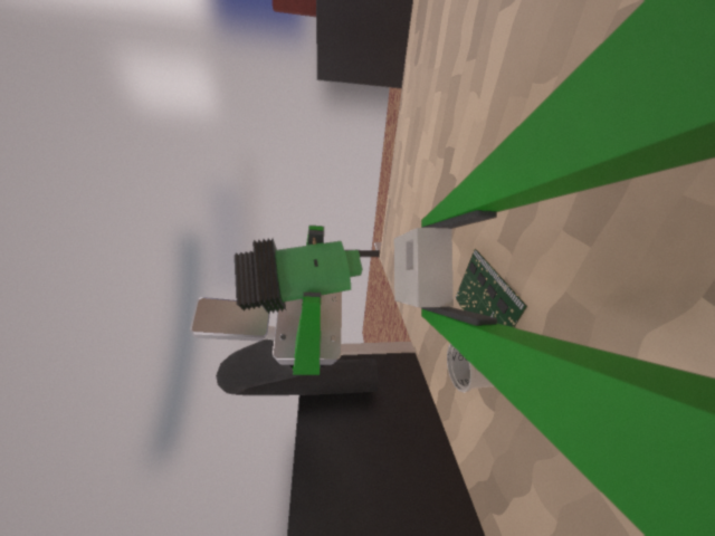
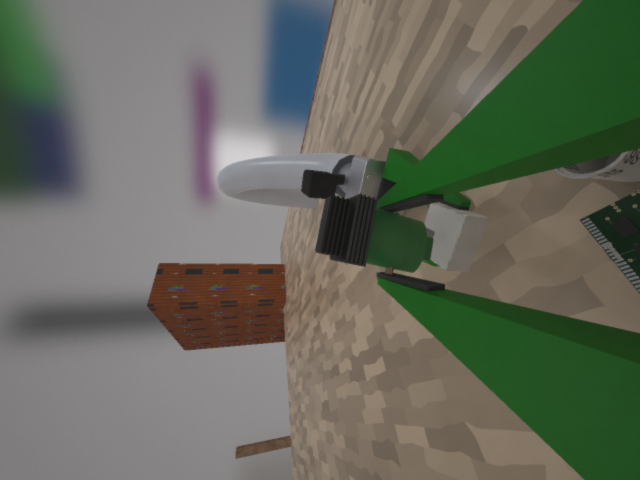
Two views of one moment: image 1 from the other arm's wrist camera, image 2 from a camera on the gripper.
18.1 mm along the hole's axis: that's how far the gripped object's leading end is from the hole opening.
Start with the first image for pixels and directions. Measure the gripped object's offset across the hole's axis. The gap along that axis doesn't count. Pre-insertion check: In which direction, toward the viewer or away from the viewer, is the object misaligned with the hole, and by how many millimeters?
Away from the viewer, 22.8 mm
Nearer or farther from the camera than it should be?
farther
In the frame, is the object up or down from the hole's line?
It's down from the line in the frame.
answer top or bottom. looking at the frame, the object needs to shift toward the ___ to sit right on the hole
top
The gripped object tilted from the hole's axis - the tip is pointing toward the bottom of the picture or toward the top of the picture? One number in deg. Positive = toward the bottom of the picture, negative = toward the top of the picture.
-9.0
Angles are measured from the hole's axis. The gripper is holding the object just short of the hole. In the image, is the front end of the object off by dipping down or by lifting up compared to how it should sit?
up
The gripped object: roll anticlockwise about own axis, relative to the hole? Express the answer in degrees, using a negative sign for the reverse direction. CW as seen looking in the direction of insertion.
22.6
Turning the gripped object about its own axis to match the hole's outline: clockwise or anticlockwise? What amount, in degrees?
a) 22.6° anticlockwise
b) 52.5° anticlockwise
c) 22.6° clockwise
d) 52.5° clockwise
c
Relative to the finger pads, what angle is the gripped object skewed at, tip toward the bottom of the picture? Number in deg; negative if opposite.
-12.2
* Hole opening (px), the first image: (409,255)
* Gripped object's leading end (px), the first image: (359,262)
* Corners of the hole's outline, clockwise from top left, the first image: (405,241), (413,238), (413,269), (406,270)
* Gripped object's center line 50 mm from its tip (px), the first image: (258,278)
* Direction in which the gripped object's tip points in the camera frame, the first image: [0.97, -0.16, 0.19]
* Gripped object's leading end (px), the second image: (426,249)
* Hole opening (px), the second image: (427,239)
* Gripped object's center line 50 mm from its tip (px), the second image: (341,228)
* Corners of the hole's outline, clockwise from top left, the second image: (426,227), (435,231), (428,251), (420,245)
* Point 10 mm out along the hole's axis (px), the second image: (413,238)
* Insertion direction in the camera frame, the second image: [0.96, 0.06, 0.26]
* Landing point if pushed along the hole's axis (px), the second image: (454,251)
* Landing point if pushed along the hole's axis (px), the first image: (393,262)
